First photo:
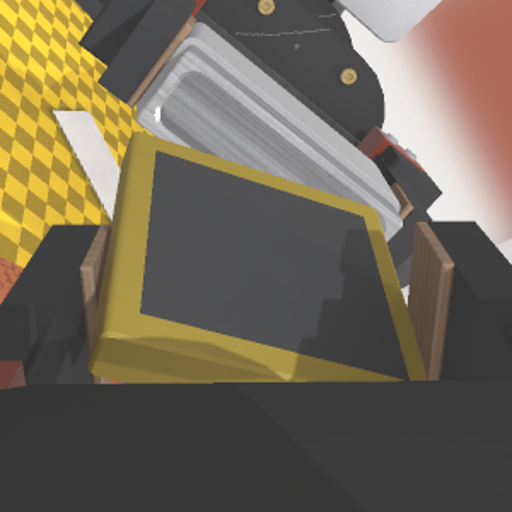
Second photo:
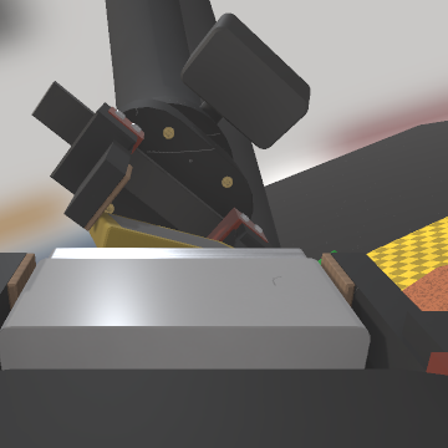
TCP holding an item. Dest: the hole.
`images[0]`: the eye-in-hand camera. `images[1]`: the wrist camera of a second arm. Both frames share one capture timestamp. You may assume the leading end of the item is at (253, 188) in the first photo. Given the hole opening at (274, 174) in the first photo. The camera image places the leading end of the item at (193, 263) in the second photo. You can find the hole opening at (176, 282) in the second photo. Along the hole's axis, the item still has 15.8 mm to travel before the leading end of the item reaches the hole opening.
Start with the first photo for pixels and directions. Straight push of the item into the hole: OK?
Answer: No. Swing the item's rear end 16.4° towards the camera, pivoting on its leading end. Twist it 16.6° clockwise, as seen from its rear end. Move the item 5 mm right and 3 mm away from the camera. Then guide it straight in.
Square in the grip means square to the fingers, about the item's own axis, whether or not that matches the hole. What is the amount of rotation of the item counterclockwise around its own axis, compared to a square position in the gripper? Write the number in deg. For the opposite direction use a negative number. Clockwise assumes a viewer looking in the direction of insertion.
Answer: -22.7
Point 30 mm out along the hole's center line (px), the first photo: (282, 224)
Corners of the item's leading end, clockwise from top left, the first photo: (135, 131), (375, 209), (356, 237), (123, 165)
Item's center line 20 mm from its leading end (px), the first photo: (259, 253)
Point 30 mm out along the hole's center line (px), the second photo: (174, 241)
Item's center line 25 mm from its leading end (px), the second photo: (173, 249)
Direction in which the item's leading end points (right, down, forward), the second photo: [0.20, 0.23, -0.95]
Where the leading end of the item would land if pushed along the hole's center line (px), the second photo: (197, 287)
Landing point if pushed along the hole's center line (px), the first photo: (251, 164)
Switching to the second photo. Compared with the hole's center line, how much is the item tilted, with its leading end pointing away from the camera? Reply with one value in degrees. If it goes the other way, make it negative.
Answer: -10.2
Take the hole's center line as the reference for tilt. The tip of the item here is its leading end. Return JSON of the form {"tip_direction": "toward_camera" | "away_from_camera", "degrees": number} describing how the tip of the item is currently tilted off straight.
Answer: {"tip_direction": "toward_camera", "degrees": 10.2}
